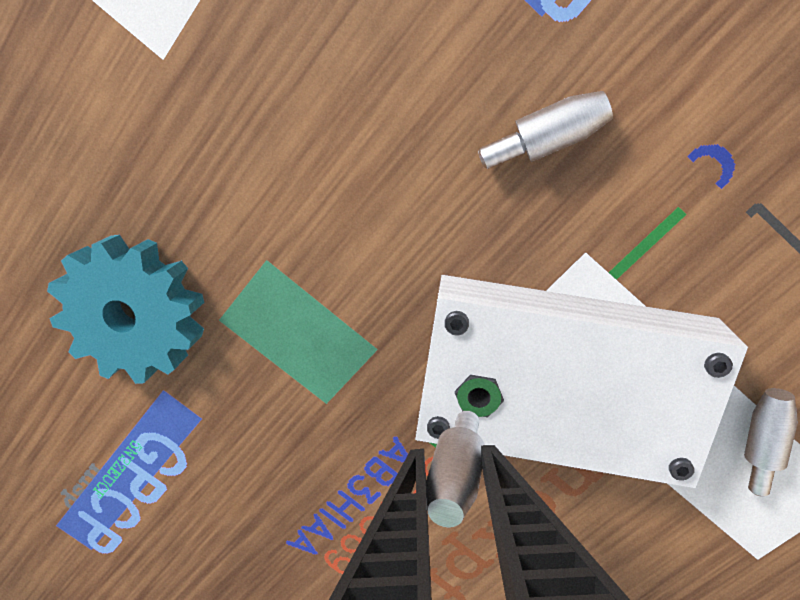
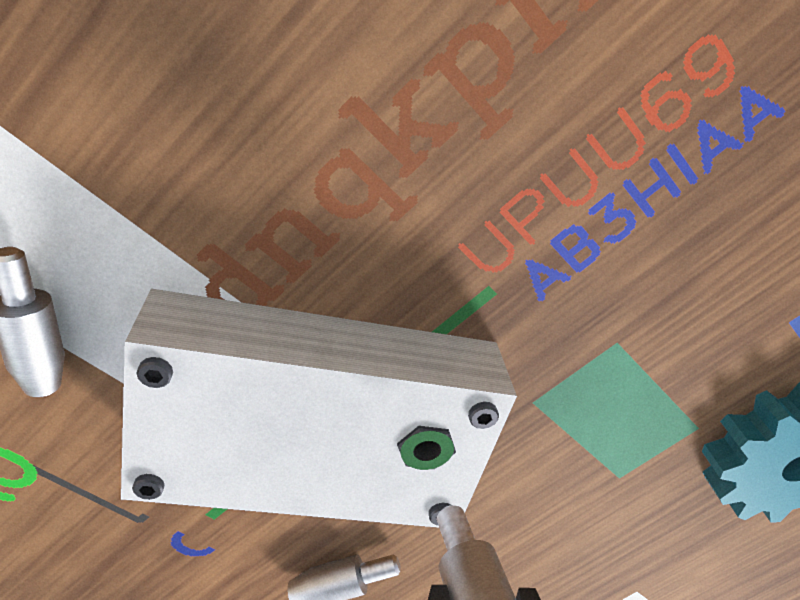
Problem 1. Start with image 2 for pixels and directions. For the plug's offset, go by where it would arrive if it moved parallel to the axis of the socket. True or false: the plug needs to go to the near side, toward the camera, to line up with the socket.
True

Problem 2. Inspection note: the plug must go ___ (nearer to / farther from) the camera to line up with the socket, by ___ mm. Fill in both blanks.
Nearer to, 2.8 mm

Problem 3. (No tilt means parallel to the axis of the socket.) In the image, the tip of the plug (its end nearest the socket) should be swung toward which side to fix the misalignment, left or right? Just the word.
right

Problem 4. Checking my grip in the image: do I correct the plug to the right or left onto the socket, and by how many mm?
Left, 2.1 mm

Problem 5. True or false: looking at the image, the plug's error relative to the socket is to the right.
True
